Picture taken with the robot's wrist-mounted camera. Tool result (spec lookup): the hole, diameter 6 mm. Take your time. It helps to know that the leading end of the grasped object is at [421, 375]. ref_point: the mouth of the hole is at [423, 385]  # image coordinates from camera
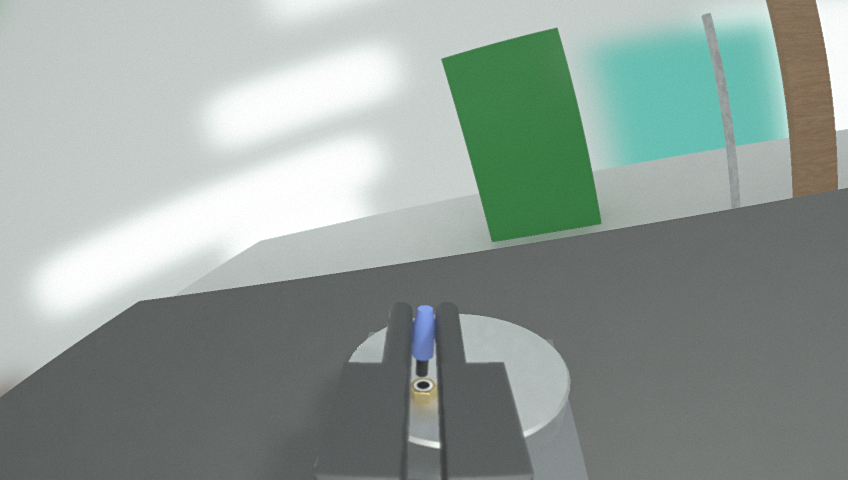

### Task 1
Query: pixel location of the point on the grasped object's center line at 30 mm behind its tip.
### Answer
[425, 315]
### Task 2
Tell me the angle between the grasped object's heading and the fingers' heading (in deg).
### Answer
89 degrees
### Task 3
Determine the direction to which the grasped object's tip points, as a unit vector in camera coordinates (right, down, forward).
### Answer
[-0.05, 0.94, 0.33]
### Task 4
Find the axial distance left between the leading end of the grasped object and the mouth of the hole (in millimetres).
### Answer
4.6 mm
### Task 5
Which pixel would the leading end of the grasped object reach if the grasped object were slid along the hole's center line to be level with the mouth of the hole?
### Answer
[421, 383]
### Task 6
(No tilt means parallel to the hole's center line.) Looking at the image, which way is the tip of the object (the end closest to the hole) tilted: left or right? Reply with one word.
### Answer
left
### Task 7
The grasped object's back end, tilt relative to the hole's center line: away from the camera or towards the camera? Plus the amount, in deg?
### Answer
0 degrees
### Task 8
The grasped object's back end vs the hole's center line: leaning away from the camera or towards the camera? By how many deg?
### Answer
0 degrees
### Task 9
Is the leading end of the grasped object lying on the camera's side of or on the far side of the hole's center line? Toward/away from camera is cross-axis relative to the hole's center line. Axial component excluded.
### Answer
far side
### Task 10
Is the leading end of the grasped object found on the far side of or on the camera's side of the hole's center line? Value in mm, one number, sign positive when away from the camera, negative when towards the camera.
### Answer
1.5
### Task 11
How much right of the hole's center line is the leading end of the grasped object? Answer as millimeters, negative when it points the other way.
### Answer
-0.7
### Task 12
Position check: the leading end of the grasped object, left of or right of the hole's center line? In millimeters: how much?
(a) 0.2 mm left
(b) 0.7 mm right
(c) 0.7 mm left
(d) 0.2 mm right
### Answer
c
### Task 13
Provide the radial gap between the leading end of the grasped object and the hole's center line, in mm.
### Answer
1.6 mm
